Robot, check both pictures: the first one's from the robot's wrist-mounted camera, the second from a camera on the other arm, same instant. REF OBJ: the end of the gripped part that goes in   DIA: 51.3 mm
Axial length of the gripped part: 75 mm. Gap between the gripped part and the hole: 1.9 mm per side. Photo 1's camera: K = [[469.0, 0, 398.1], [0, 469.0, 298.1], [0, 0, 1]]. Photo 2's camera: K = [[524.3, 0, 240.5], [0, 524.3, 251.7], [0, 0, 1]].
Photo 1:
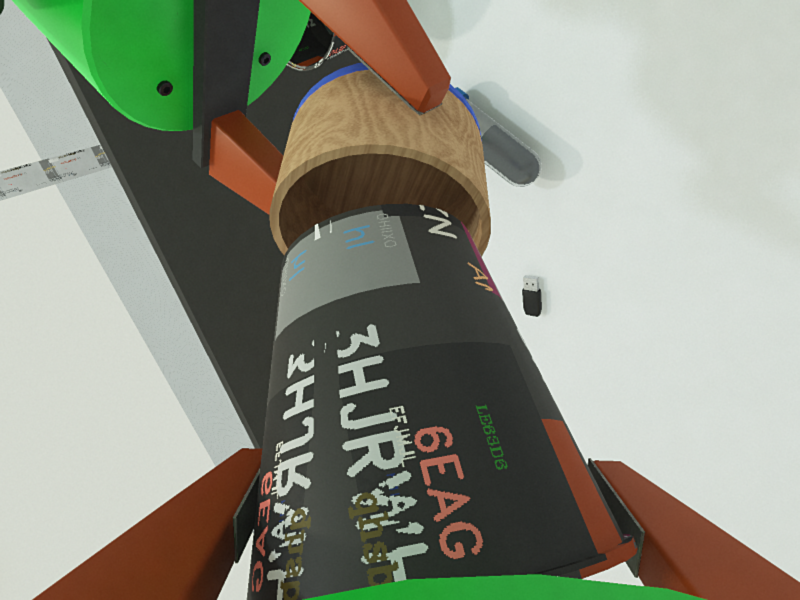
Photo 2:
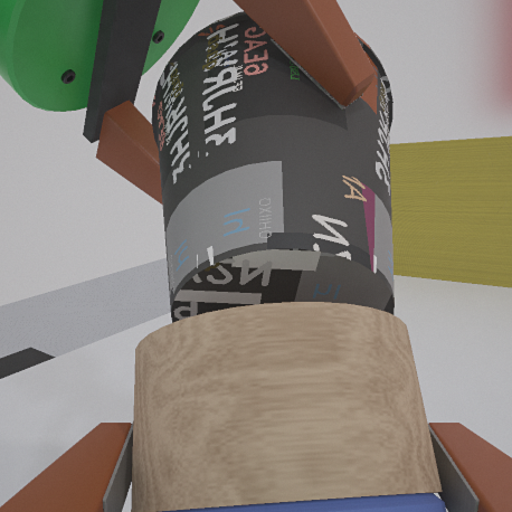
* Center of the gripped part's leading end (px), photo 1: (378, 263)
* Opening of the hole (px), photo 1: (380, 236)
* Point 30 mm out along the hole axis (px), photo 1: (374, 329)
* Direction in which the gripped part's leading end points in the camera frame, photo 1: [-0.18, -0.88, 0.43]
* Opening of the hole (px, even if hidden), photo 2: (270, 350)
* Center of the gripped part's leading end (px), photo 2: (281, 320)
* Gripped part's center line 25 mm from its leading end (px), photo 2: (277, 240)
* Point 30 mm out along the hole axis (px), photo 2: (260, 233)
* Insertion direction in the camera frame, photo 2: [0.06, 0.89, -0.44]
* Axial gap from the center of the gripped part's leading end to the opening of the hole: 7 mm
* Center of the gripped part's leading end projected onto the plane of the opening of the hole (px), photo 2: (284, 350)
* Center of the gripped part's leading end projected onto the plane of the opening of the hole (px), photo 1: (379, 244)
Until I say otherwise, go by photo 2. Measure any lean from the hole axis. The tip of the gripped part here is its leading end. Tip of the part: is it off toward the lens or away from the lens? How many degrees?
Toward the lens, 15°
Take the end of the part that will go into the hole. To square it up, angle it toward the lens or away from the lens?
Away from the lens
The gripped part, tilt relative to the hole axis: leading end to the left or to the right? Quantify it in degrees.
3° left
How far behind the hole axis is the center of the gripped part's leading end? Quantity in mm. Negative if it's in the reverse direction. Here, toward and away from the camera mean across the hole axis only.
1
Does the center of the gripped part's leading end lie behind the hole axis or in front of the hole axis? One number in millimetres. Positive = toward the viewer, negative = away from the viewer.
-1
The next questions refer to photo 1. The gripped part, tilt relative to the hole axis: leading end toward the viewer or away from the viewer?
Toward
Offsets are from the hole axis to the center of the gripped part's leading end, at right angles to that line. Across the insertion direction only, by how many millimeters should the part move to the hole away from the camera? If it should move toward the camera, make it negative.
-3 mm
